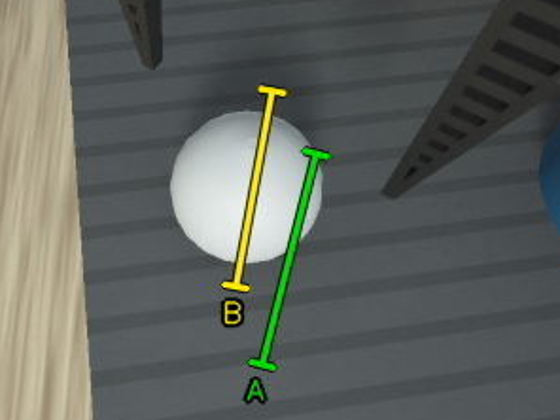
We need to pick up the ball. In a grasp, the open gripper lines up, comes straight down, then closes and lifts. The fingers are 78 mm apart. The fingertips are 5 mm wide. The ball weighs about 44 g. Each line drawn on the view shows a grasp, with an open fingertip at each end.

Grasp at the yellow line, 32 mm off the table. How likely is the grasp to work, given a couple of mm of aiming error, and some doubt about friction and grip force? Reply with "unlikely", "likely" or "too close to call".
likely
